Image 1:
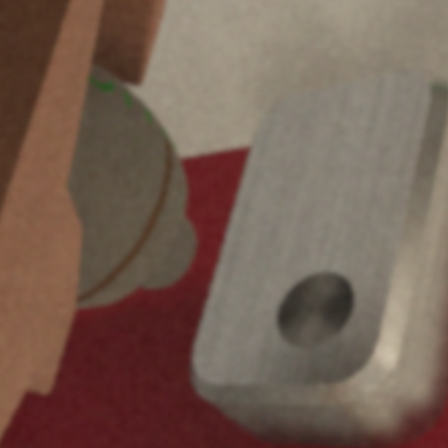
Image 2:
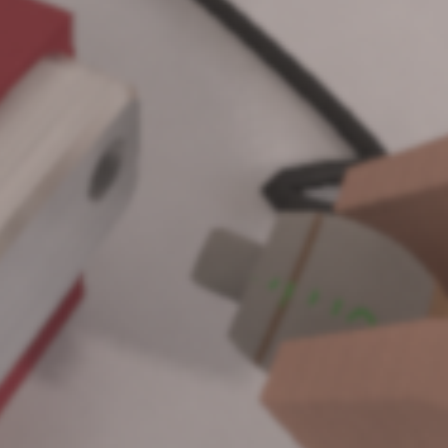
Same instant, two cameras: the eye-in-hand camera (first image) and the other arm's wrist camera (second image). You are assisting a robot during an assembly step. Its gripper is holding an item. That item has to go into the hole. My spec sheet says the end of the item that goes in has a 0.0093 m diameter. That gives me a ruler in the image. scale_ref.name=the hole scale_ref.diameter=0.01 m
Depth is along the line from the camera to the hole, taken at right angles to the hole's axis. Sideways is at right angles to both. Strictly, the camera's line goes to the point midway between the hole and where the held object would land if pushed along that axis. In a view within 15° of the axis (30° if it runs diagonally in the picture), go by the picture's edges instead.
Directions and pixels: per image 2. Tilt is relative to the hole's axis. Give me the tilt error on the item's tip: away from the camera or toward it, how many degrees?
Toward the camera, 7°

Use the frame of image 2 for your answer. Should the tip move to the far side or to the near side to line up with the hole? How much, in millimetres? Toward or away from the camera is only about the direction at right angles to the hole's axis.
near side, 9 mm

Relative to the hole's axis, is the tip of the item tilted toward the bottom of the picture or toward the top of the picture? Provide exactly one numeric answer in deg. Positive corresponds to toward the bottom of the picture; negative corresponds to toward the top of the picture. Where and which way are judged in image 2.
2

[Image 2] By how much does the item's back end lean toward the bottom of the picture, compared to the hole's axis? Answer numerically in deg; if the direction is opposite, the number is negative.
-2
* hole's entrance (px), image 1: [314, 309]
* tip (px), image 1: [168, 255]
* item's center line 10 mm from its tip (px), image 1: [107, 217]
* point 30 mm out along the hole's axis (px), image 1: [162, 166]
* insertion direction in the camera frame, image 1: [0.64, 0.49, 0.59]
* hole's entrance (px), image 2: [106, 170]
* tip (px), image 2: [201, 253]
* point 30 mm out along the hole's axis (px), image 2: [303, 261]
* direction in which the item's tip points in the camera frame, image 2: [-0.91, -0.38, 0.17]
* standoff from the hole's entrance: 15 mm
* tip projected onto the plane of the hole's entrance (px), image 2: [109, 209]
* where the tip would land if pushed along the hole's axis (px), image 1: [242, 318]

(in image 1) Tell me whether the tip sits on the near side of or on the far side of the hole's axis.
far side

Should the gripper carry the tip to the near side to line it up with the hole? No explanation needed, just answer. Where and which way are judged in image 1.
yes
